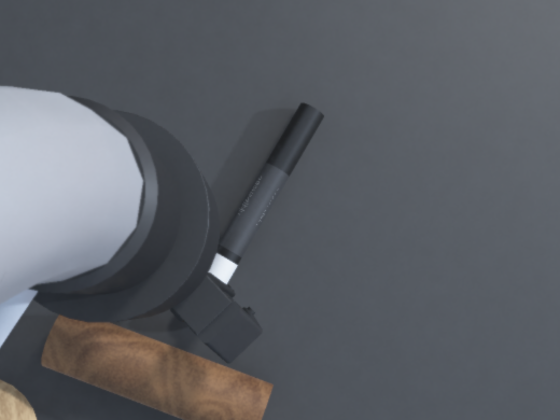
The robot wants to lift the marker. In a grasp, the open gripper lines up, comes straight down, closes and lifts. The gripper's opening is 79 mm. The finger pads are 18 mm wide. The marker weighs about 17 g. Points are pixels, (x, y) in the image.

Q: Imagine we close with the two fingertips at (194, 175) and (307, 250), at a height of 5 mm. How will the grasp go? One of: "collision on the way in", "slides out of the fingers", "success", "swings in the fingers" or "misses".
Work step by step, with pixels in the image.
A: Way in: clear.
The fingers overlap it by 11 mm from their tips.
Width at the pads: 16 mm
Once gripped, the pads press on it head-on.
Weight: about 17 g
Center of mass: (251, 213), 0 mm horizontally from the middle of where it's gripped
The pads can hold that.
Answer: success
